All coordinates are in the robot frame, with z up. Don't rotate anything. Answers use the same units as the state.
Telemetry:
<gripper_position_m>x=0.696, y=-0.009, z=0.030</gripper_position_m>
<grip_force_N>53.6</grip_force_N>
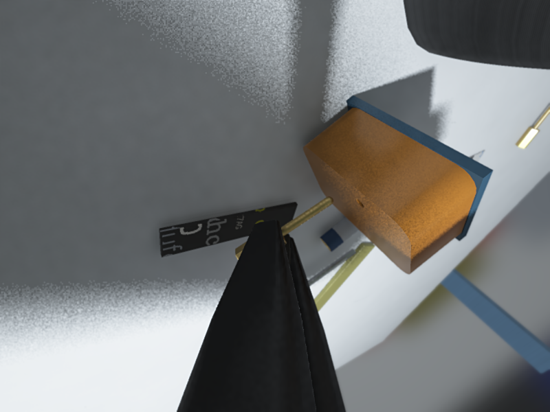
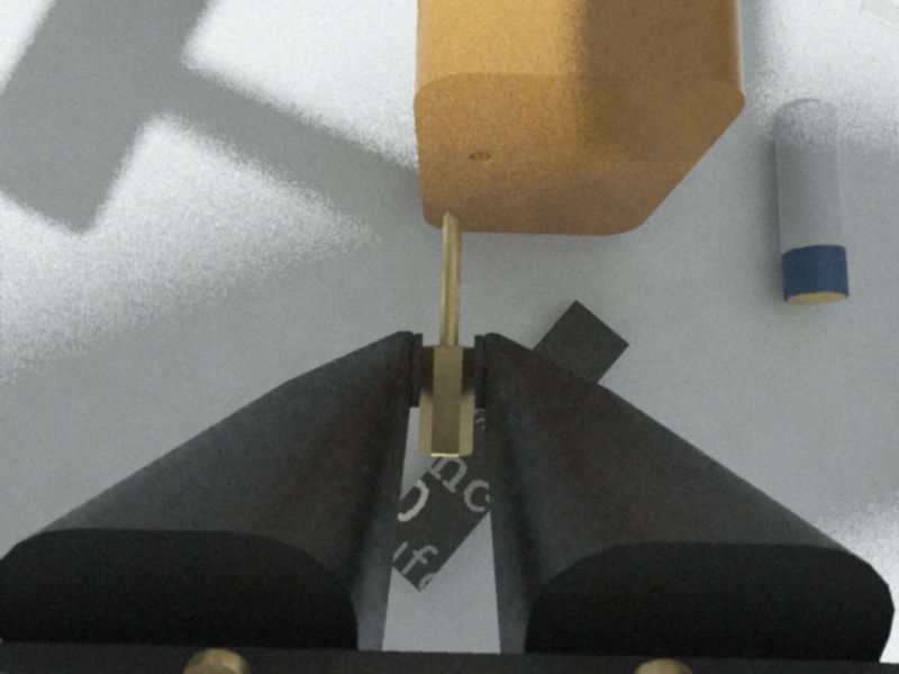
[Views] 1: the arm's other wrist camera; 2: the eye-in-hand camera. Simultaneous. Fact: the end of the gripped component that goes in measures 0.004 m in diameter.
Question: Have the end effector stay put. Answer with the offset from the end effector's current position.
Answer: x=0.000, y=0.000, z=0.000
